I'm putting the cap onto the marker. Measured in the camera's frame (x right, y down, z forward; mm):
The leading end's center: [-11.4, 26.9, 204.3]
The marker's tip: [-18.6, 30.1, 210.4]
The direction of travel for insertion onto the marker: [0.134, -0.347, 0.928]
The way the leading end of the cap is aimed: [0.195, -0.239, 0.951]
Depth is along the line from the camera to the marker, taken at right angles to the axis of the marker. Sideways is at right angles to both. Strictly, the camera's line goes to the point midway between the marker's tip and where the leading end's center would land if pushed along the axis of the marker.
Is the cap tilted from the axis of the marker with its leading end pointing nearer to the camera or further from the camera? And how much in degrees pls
Further, 5 degrees
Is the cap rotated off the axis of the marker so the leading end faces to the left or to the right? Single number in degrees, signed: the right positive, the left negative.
6
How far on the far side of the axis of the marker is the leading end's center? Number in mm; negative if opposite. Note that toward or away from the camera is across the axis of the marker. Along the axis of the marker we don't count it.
-8
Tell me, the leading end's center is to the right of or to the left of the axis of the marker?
Right
